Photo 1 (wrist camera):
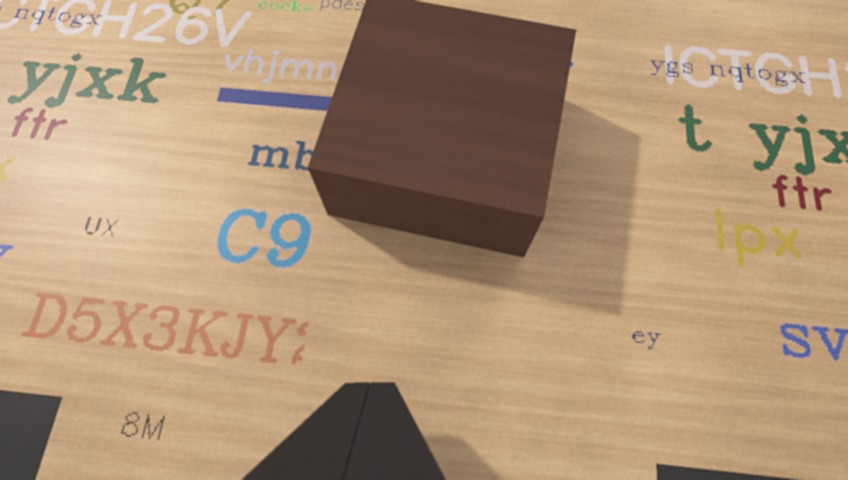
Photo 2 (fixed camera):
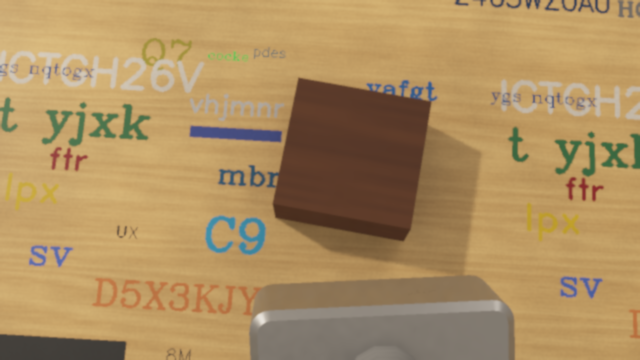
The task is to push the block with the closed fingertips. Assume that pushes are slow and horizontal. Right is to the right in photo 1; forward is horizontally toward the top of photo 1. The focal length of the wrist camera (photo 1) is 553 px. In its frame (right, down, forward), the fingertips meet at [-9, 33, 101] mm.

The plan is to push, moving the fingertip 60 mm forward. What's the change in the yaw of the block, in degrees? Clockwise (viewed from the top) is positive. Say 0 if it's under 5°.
30

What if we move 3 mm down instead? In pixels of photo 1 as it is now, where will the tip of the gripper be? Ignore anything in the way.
[373, 422]
